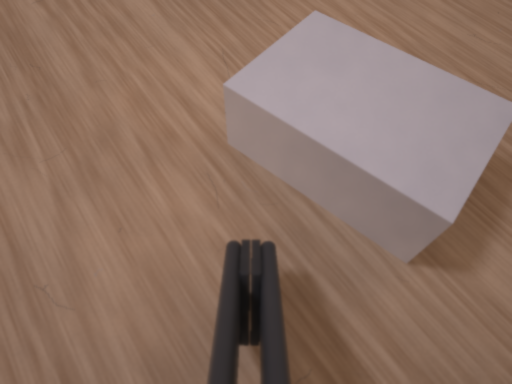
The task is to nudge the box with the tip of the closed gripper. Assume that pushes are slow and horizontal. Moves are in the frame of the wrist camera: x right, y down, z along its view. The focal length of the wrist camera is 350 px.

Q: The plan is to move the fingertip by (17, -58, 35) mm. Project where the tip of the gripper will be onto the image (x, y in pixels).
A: (299, 90)

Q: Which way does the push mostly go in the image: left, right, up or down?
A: up

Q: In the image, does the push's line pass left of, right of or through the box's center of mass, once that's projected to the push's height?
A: Left of it

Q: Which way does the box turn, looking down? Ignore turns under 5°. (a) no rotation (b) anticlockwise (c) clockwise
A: c
